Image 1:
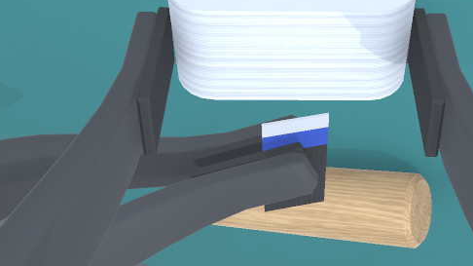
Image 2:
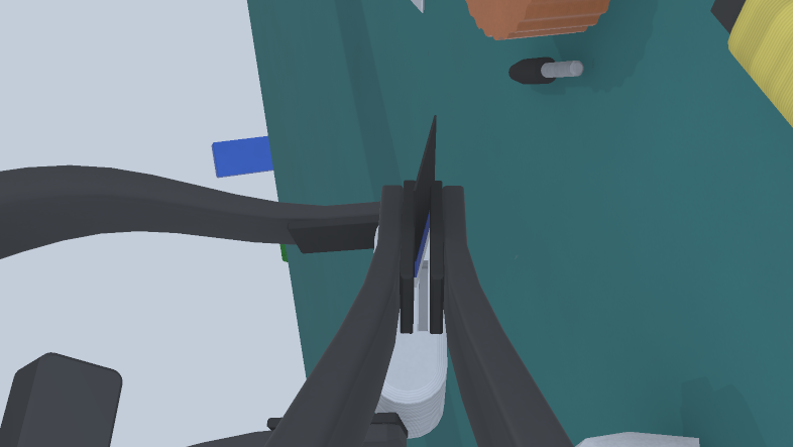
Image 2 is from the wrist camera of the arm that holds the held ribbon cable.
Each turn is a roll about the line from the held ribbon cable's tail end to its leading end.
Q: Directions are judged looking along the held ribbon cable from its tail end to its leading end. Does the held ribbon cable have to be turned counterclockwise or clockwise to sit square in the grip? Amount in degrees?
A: counterclockwise, 12 deg

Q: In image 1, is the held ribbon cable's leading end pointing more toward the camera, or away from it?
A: toward

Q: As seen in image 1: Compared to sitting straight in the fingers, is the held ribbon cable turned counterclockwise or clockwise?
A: counterclockwise
